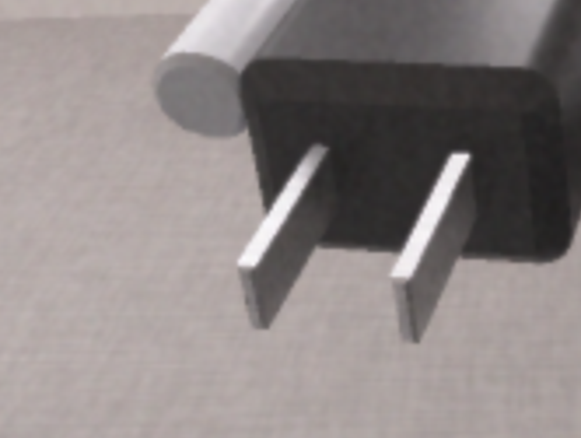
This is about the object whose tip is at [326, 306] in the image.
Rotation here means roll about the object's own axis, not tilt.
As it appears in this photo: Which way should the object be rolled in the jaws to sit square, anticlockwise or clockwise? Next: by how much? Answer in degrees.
Clockwise, 10°
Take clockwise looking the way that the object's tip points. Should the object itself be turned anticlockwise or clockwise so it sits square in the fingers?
Anticlockwise
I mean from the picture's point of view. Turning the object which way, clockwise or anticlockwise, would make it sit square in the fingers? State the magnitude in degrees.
Clockwise, 10°
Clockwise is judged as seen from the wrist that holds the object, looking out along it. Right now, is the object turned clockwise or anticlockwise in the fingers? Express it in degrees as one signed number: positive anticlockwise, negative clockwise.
-10
